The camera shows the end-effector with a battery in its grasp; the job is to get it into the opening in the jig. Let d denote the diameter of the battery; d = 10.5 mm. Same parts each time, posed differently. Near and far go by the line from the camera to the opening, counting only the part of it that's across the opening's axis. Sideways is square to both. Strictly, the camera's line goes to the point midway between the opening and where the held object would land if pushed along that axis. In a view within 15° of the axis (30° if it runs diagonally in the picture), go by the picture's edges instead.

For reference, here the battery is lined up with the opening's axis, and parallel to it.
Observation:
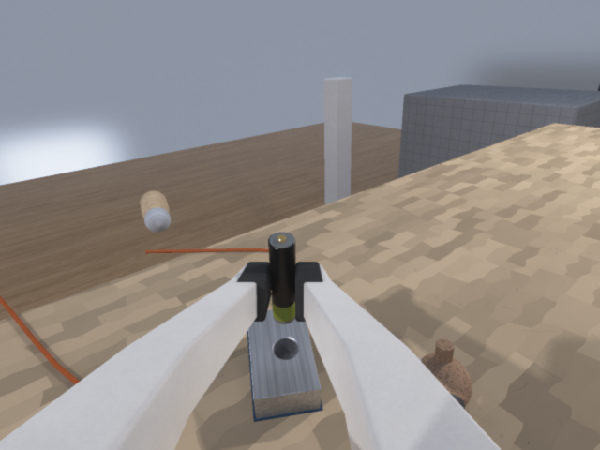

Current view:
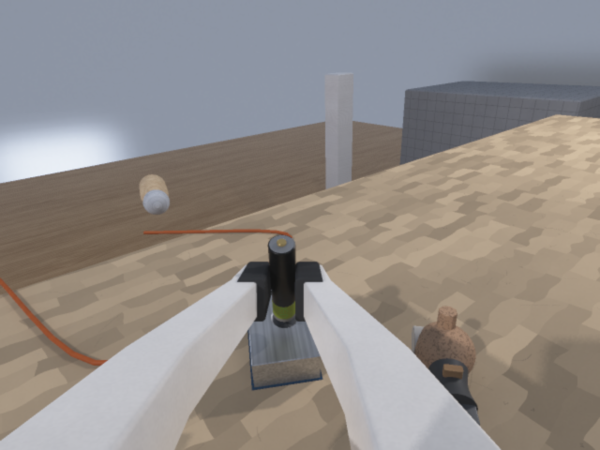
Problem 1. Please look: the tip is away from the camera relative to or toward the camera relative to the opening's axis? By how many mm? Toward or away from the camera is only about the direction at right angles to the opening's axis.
toward, 4.6 mm
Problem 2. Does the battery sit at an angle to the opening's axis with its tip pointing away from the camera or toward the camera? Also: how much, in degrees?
away, 5°
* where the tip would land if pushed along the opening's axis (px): [285, 324]

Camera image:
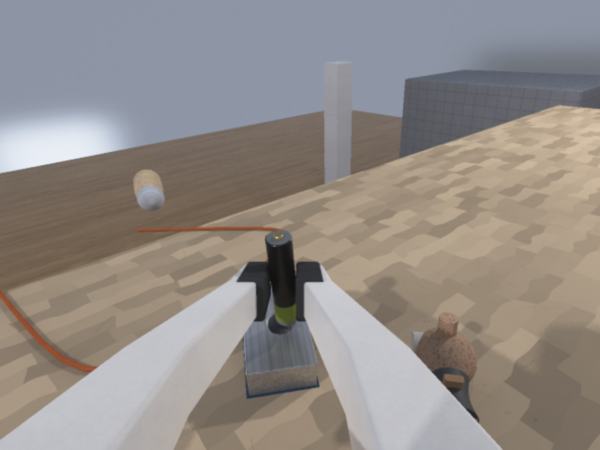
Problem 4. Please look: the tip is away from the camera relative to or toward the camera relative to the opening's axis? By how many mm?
toward, 2.5 mm
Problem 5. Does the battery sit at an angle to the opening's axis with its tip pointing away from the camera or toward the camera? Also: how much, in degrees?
toward, 5°
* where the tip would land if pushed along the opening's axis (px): [287, 326]

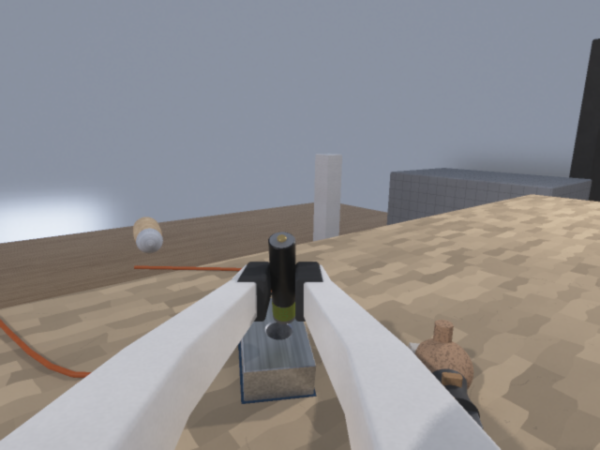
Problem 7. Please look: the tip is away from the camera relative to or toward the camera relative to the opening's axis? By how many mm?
toward, 2.5 mm
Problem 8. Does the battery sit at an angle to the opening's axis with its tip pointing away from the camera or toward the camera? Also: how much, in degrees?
away, 12°
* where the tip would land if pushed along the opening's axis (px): [283, 333]

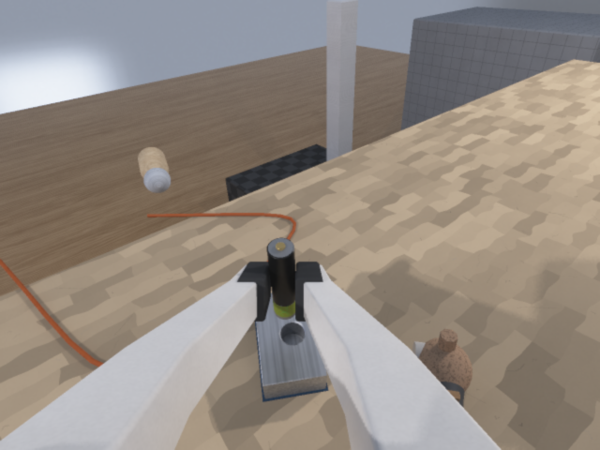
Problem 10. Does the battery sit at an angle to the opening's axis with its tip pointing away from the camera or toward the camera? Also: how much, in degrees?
toward, 1°
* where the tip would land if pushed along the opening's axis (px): [286, 332]

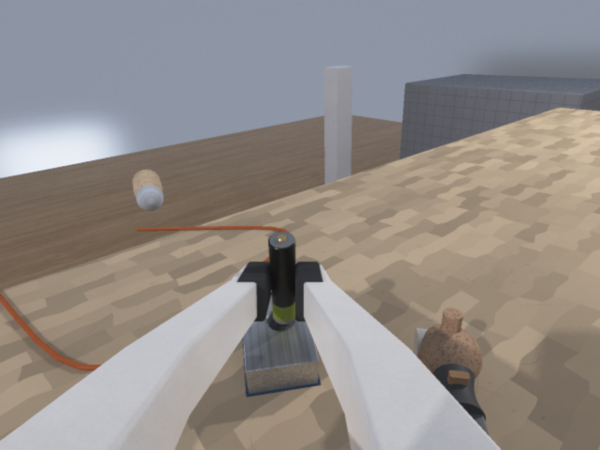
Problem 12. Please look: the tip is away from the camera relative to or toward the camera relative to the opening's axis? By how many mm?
away, 0.2 mm
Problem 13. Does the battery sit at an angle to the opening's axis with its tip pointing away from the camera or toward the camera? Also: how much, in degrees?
toward, 1°
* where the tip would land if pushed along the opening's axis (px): [284, 318]

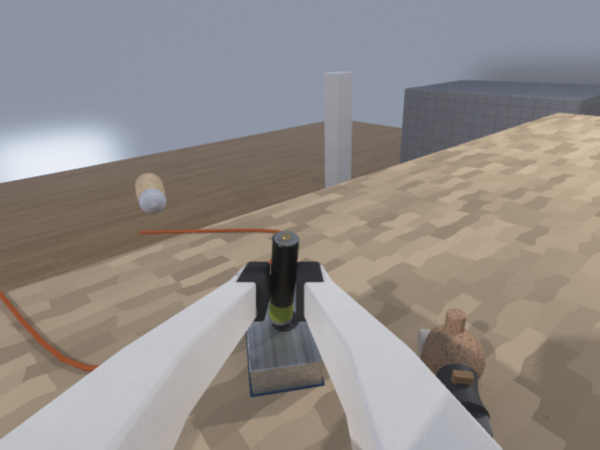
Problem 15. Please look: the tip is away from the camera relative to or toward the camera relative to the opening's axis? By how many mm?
toward, 0.8 mm
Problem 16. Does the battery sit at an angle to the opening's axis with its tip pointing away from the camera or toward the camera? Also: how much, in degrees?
toward, 2°
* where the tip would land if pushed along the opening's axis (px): [280, 321]

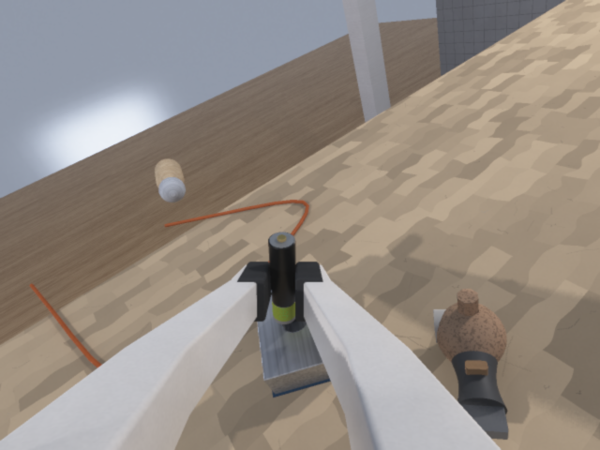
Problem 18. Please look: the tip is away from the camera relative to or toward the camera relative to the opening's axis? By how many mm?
away, 2.2 mm
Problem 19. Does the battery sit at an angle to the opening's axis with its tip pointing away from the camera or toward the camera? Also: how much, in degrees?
toward, 4°
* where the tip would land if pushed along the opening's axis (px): [286, 318]
